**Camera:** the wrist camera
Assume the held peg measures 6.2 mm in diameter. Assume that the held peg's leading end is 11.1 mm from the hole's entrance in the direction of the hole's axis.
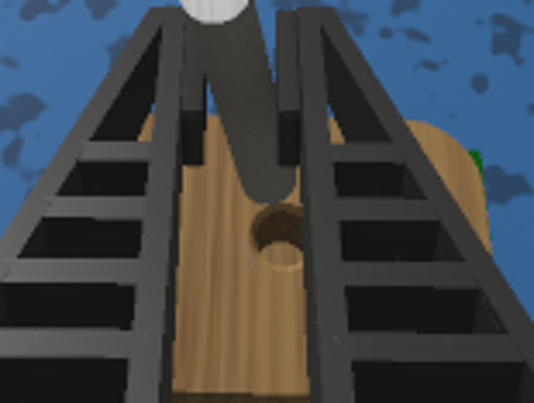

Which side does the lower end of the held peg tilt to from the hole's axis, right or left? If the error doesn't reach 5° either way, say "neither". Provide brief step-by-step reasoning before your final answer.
Lower end at (268, 178)
30 mm back along its center line: (230, 41)
If it were straight, that would be at (274, 44)
The difference has a component of 44.9 px left
At about 10.96 px/mm, that's 44.9 / 10.96 = 4.1 mm
Its back end leans asin(4.1 / 30) = 8° that way, so its lower end points right
Answer: Right
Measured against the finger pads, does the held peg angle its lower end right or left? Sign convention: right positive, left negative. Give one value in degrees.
8
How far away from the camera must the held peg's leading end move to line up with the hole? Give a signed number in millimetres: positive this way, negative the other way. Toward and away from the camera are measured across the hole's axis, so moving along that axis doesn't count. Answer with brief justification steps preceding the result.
Lower end at (268, 178), hole at (283, 236)
Gap along the axis ≈ 11.1 mm
Pushed straight in, it lands at (266, 216)
Its miss has a component of 17.8 px away from the camera
Scale that way ≈ 8.52 px/mm
Offset = 17.8 / 8.52 = 2.1 mm
Answer: -2.1
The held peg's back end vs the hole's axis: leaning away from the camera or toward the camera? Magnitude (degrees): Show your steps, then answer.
Lower end at (268, 178)
30 mm back along its center line: (230, 41)
If it were straight, that would be at (274, 44)
The difference has a component of 0.6 px away from the camera
At about 9.79 px/mm, that's 0.6 / 9.79 = 0.1 mm
Its back end leans asin(0.1 / 30) = 0° that way
Answer: 0°
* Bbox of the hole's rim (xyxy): [255, 208, 311, 264]
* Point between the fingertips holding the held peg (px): (241, 33)
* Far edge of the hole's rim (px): (285, 208)
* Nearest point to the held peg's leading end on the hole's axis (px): (286, 198)
